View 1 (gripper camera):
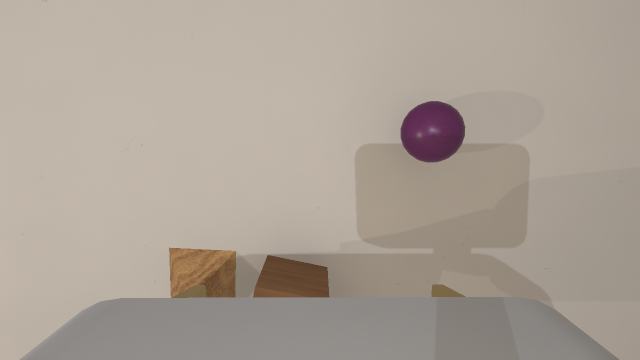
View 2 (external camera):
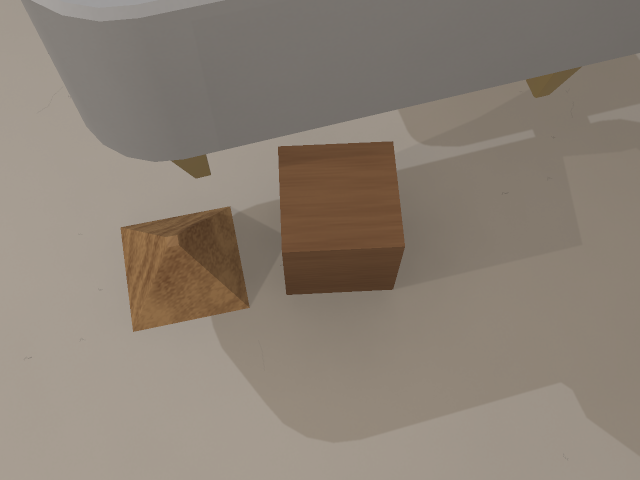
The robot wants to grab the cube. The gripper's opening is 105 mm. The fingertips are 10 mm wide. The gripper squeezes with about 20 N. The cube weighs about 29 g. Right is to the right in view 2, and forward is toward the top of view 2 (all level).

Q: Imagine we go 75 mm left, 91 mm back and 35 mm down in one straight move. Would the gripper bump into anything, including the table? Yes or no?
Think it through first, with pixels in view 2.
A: Path of the gripper's tip: (372, 123) to (127, 440)
Height above the table: 39 mm to 5 mm
After 67 mm, a finger hits the cube at (400, 211).
Answer: Yes
